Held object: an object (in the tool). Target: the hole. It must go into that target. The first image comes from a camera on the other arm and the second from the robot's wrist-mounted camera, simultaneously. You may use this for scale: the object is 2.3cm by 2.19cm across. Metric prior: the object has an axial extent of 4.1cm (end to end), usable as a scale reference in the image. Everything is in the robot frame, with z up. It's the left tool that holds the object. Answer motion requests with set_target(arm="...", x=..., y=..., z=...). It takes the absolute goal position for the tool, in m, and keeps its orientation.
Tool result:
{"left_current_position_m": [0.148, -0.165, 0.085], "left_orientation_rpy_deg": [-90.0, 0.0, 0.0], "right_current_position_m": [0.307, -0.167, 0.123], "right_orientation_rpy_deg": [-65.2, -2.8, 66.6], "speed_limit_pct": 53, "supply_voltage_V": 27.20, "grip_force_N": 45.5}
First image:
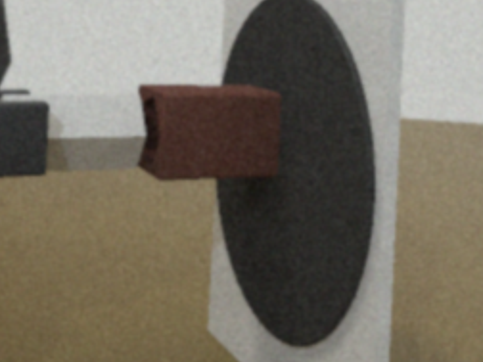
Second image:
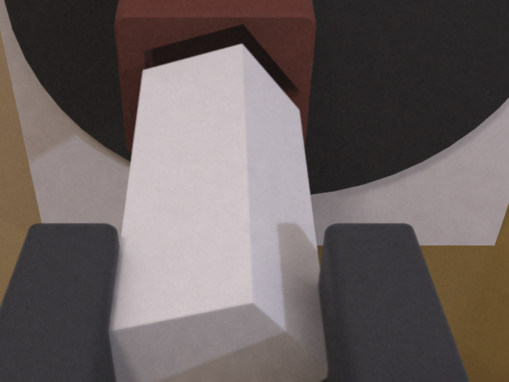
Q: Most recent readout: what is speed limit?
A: 53%

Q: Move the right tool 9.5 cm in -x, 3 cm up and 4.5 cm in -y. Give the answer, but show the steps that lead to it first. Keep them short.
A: Now at [0.307, -0.167, 0.123]
Move by [-0.095, -0.045, 0.030]
x: 0.307 - 0.095 = 0.212
y: -0.167 - 0.045 = -0.212
z: 0.123 + 0.030 = 0.153
Final answer: set_target(arm="right", x=0.212, y=-0.212, z=0.153)
